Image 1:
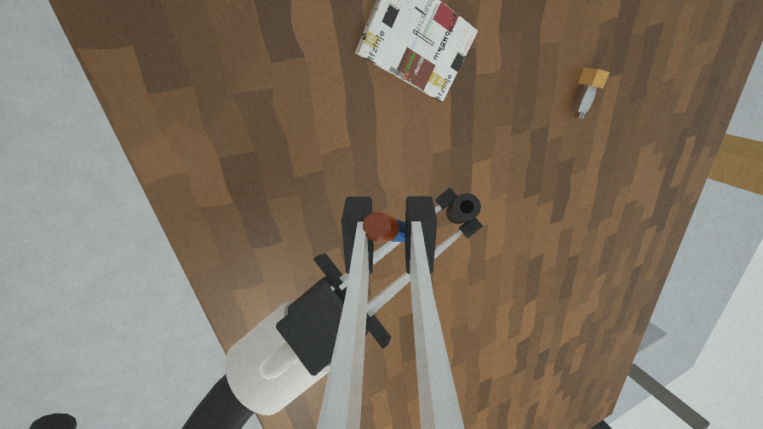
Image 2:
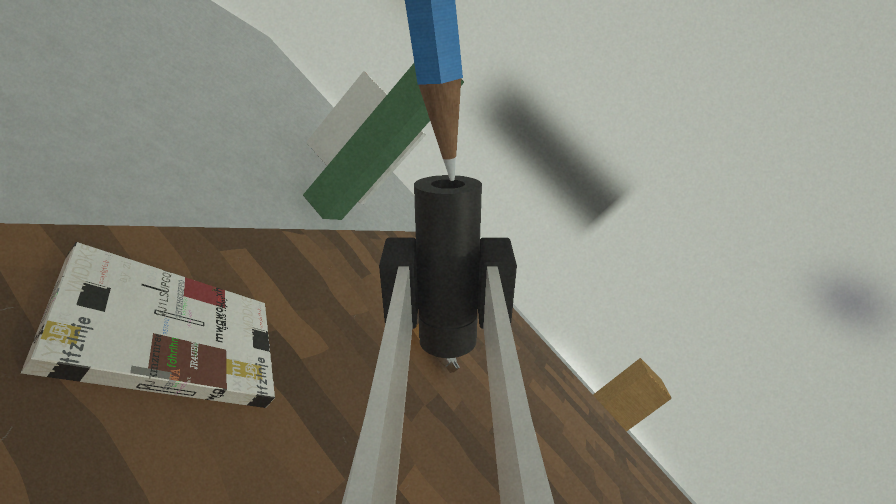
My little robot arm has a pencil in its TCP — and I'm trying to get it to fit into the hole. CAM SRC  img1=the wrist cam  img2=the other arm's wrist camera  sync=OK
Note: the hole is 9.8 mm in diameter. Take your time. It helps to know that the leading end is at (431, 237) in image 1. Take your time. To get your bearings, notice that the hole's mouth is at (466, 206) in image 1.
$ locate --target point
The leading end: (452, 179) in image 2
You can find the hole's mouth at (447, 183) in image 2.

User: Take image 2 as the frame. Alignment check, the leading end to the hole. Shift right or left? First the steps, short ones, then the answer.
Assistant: Leading end at (452, 179), hole at (447, 183)
Gap along the axis ≈ 10.4 mm
Pushed straight in, it lands at (452, 226)
Its miss has a component of 4.1 px right
Scale that way ≈ 3.97 px/mm
Offset = 4.1 / 3.97 = 1.0 mm
Final answer: left
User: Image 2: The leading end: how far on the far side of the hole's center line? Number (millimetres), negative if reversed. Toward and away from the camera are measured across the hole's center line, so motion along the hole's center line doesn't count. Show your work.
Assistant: Leading end at (452, 179), hole at (447, 183)
Gap along the axis ≈ 10.4 mm
Pushed straight in, it lands at (452, 226)
Its miss has a component of 42.1 px toward the camera
Scale that way ≈ 1.25 px/mm
Offset = 42.1 / 1.25 = 33.7 mm
Final answer: -33.7
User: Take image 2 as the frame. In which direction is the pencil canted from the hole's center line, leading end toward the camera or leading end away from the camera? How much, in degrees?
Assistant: away, 7 degrees
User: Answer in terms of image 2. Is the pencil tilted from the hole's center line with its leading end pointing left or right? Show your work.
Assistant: Leading end at (452, 179)
20 mm back along its center line: (439, 77)
If it were straight, that would be at (452, 74)
The difference has a component of 13.4 px left
At about 5.46 px/mm, that's 13.4 / 5.46 = 2.5 mm
Its rear end leans asin(2.5 / 20) = 7° that way, so its leading end points right
Final answer: right
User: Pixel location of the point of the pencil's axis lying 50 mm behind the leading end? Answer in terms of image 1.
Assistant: (420, 235)
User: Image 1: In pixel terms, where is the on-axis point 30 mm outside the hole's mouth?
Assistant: (474, 202)
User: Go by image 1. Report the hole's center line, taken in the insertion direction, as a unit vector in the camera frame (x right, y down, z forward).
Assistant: [0.09, 0.07, 0.99]
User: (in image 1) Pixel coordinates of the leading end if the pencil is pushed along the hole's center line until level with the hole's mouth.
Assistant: (431, 237)
